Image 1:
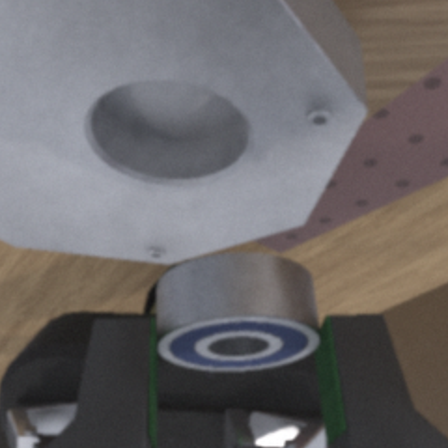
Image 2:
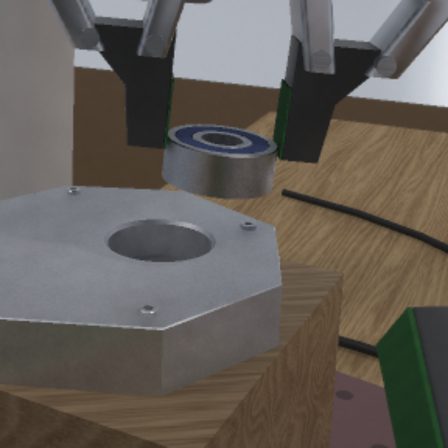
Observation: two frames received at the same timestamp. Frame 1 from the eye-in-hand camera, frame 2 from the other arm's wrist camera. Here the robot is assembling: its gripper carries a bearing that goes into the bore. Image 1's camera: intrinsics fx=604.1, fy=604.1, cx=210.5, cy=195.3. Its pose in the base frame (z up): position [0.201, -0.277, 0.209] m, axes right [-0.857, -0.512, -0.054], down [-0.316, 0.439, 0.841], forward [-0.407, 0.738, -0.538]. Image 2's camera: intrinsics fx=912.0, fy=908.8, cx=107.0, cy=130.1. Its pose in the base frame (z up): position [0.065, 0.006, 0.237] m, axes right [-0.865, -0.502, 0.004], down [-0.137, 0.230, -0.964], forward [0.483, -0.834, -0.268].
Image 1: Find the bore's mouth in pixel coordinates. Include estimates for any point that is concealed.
(169, 139)
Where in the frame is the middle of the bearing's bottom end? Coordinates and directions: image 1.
(235, 288)
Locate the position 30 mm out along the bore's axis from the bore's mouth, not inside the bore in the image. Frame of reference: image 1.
(151, 297)
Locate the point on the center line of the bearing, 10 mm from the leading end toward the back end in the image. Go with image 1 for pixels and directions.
(238, 343)
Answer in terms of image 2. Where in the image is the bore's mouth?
(159, 239)
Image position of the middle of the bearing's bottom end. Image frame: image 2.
(216, 180)
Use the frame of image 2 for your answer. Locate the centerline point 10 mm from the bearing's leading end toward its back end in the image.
(221, 141)
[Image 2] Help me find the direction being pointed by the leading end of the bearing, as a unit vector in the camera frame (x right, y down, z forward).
[-0.09, 0.96, 0.27]
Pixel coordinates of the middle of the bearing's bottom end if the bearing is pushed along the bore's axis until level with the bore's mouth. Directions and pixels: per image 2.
(213, 260)
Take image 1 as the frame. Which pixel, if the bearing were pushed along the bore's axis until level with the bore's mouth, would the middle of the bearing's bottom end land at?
(238, 186)
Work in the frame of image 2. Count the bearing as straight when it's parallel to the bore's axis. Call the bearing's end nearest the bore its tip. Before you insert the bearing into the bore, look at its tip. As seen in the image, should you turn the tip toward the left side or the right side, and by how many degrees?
The right side, 5 degrees
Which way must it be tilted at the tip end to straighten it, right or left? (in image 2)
right
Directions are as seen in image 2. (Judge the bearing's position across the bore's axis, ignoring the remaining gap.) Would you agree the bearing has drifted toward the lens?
Yes
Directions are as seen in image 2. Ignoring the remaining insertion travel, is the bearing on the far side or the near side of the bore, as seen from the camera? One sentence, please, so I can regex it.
It is on the near side.
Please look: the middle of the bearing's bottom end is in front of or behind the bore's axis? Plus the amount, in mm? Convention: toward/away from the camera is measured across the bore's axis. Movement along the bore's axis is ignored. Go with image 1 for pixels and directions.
Behind, 13 mm
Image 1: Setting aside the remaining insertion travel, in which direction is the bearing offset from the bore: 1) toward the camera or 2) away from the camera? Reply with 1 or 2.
2
